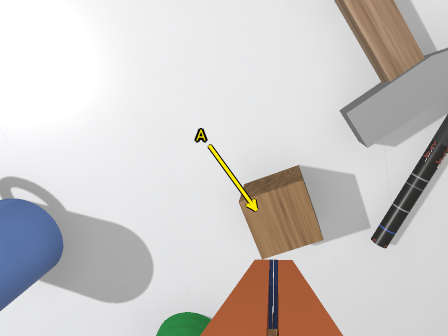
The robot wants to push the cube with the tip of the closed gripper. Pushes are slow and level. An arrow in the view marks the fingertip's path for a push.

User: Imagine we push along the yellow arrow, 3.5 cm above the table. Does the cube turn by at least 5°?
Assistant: Yes
